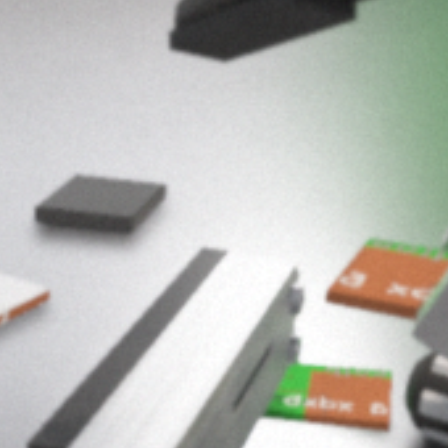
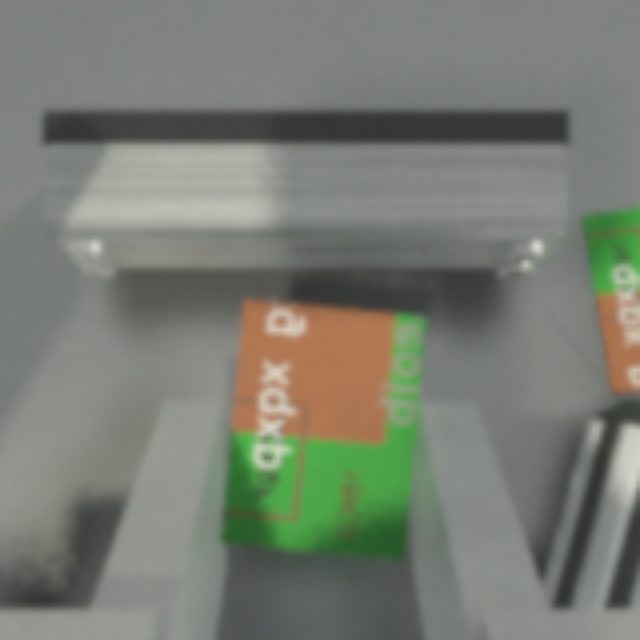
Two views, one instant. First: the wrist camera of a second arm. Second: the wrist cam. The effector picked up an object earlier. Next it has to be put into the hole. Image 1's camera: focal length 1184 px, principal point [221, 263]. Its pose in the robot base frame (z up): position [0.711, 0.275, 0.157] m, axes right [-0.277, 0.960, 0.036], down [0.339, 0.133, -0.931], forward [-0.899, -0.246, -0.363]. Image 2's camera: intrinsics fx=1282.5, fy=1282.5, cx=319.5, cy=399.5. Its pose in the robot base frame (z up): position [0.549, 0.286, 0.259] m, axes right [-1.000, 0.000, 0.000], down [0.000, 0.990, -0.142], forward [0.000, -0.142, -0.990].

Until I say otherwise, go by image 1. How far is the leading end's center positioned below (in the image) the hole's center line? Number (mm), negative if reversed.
-18.8
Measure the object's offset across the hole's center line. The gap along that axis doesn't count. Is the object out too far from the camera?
No
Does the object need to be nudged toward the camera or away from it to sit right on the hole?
Away from it
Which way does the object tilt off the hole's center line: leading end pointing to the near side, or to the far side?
far side
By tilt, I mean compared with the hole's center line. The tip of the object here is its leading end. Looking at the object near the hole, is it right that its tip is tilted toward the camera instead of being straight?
No
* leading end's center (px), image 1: [347, 268]
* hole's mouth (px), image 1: [254, 378]
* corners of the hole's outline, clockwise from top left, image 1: [273, 340], [272, 354], [233, 420], [234, 405]
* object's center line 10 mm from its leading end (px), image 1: [413, 280]
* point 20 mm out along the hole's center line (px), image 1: [379, 398]
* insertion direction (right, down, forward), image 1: [-0.96, -0.13, 0.25]
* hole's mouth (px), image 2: [340, 250]
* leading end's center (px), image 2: [335, 309]
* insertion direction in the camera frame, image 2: [0.00, -0.99, 0.14]
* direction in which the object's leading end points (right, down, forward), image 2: [0.09, -0.99, 0.13]
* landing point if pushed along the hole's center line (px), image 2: [335, 210]
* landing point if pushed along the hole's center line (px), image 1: [259, 256]
